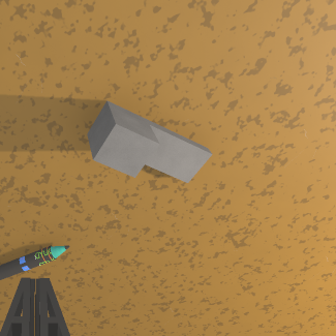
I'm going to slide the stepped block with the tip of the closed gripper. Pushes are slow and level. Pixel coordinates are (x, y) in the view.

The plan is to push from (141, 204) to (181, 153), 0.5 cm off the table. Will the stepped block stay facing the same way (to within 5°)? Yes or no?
No
